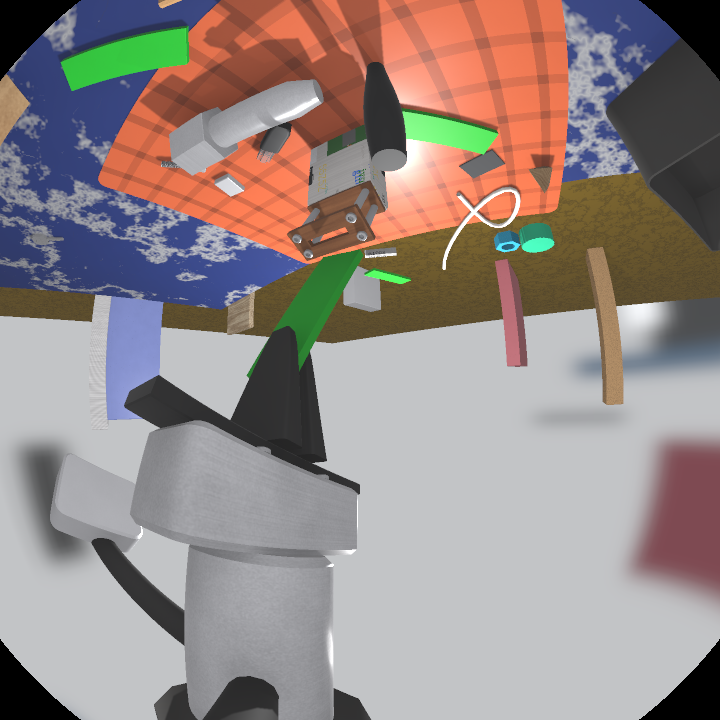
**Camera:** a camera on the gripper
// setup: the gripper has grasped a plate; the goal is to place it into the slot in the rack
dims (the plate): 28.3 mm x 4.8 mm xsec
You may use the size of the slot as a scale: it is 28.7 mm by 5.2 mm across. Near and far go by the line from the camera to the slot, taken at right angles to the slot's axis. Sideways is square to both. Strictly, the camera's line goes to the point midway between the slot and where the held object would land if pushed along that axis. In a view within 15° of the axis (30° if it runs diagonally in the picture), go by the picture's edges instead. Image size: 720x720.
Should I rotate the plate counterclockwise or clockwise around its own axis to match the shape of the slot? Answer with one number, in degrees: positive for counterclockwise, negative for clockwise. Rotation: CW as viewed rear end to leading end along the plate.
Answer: 1.5
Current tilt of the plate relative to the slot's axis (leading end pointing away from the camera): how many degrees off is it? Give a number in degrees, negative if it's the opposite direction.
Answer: -3.5
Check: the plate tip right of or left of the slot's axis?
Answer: Right
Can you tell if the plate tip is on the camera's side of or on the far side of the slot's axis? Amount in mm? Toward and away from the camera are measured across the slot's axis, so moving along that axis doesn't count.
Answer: 4.1 mm to the far side
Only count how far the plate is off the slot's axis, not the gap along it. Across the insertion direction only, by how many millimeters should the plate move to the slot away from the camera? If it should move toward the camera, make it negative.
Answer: -4.1 mm
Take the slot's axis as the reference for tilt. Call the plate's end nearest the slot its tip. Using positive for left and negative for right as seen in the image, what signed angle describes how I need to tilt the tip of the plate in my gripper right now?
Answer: 6.1°
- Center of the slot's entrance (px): x=327, y=237
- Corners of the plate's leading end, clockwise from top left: x=323, y=257, x=360, y=249, x=363, y=255, x=326, y=262
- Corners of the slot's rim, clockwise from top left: x=307, y=241, x=345, y=227, x=349, y=233, x=311, y=247
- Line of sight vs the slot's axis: 39.4°
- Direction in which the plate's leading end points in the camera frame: [0.35, -0.81, 0.47]
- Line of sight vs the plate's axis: 44.9°
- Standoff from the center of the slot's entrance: 5.1 mm
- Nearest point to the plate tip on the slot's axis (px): x=324, y=242
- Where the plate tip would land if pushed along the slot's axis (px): x=344, y=251
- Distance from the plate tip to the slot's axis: 14.3 mm
